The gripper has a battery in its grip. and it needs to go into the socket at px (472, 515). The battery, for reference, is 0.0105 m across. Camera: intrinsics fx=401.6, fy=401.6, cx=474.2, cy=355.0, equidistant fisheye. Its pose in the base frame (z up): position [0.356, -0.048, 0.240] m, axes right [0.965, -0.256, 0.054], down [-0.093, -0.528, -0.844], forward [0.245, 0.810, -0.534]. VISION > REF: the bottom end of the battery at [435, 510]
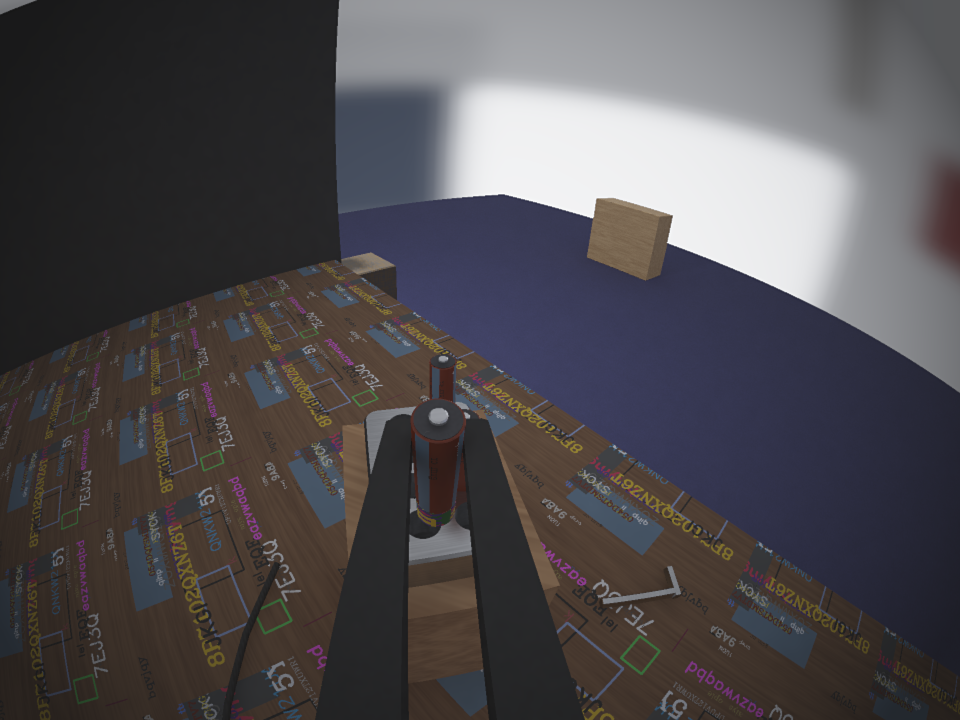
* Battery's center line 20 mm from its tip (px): [436, 477]
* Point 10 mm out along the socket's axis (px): [474, 497]

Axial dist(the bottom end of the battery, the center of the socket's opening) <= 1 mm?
No
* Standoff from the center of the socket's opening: 20 mm
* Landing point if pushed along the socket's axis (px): [436, 545]
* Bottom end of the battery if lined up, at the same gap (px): [476, 478]

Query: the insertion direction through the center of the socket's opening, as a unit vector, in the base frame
[0.00, 0.00, -1.00]

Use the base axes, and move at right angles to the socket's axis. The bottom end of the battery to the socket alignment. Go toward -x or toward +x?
+x

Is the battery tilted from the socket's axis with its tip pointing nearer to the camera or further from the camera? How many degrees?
Further, 13°

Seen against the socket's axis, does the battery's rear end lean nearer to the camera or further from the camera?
Nearer

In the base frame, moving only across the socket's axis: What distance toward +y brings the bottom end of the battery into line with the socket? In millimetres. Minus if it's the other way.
9

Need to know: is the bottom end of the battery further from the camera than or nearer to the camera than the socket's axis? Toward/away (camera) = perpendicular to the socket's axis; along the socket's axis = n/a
Nearer

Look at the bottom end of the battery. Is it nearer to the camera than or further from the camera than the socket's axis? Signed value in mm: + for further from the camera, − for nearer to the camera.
-12

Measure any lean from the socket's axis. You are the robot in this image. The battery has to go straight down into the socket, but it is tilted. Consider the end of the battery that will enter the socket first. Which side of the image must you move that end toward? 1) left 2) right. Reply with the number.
2

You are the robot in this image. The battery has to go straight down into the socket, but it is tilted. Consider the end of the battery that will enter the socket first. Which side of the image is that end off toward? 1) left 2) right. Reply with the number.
1

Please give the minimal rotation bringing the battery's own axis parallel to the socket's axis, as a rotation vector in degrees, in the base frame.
[-13, 1, 0]
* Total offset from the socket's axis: 17 mm
